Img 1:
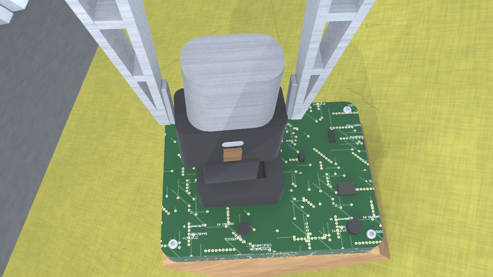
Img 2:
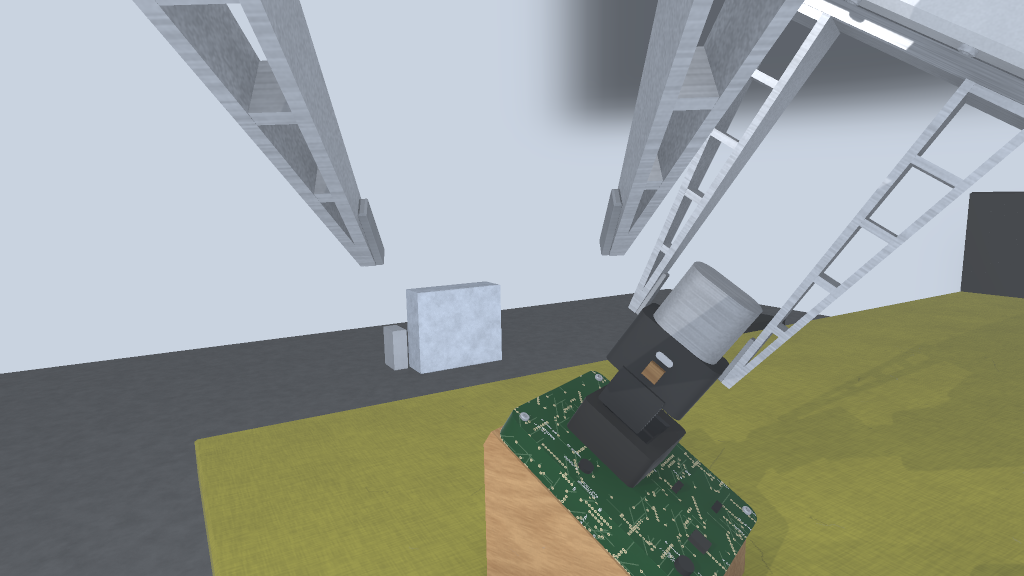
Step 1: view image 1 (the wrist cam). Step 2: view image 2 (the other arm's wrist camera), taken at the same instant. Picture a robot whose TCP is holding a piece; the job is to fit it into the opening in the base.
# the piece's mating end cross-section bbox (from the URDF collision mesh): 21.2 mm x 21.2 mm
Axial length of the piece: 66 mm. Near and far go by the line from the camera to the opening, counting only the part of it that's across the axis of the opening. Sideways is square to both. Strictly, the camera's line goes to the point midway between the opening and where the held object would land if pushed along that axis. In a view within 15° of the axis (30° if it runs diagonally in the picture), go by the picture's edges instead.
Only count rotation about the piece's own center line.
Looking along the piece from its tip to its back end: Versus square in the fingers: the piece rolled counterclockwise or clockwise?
clockwise
